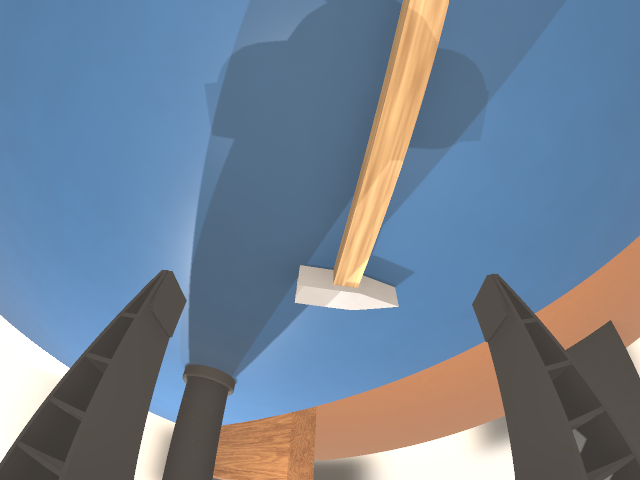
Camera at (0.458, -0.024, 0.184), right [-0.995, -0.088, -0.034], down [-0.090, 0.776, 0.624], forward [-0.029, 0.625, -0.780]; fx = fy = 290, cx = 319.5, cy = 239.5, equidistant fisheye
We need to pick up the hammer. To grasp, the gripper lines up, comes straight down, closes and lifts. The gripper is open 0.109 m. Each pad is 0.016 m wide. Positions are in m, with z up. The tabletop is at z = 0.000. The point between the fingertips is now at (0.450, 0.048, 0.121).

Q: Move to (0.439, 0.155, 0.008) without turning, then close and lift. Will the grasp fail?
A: No.
